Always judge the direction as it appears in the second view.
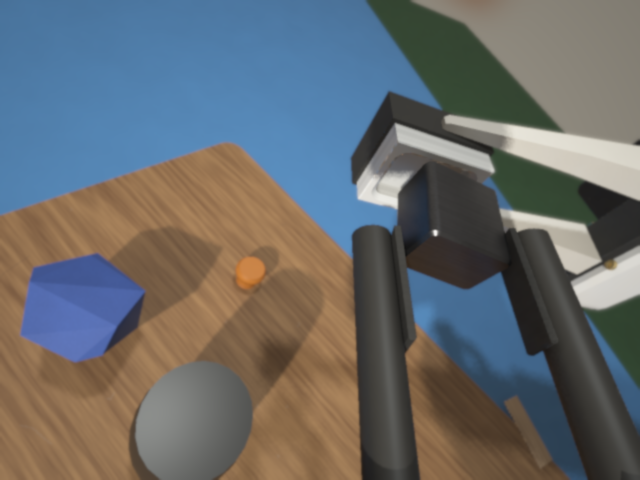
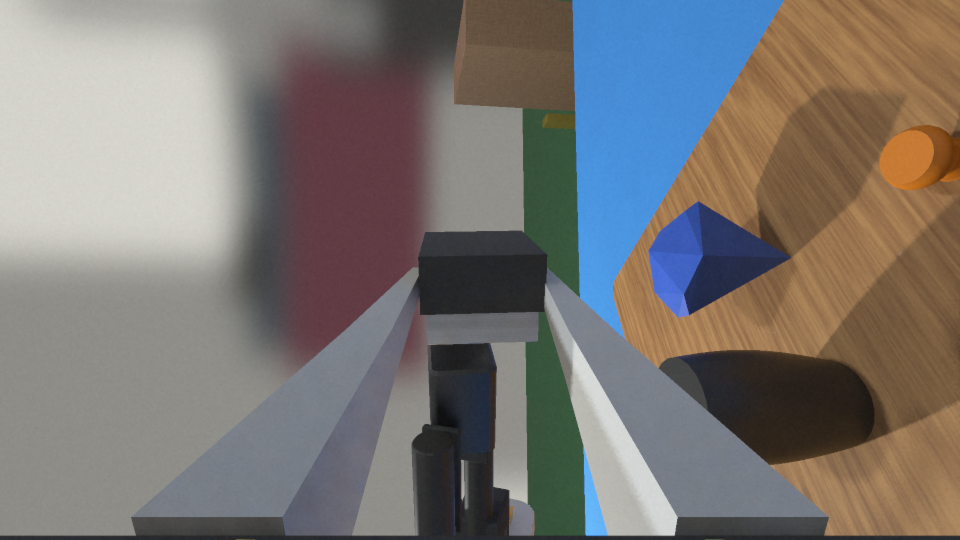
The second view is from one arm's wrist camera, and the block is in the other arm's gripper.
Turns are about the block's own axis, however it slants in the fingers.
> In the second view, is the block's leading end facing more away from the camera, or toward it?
Toward

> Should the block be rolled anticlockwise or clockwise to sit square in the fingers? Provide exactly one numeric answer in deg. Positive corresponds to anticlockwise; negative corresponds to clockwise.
-22.1

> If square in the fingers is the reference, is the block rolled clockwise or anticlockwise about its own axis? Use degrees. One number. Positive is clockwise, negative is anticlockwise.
-22.1
